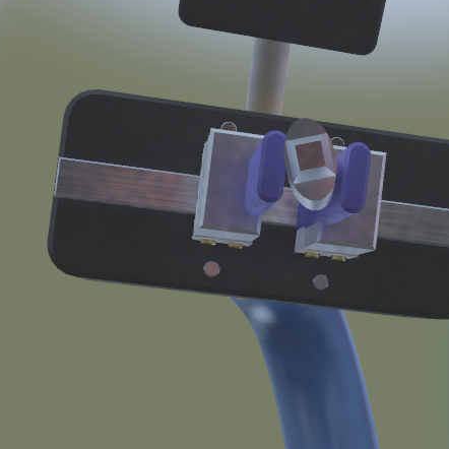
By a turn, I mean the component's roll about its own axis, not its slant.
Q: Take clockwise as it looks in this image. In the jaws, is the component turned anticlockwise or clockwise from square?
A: Anticlockwise
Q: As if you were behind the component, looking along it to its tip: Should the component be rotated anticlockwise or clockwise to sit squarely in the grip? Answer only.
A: Anticlockwise
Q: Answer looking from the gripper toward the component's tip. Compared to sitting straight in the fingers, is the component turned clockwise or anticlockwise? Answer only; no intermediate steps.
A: Clockwise
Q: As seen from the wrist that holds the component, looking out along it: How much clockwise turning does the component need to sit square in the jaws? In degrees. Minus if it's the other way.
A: -18
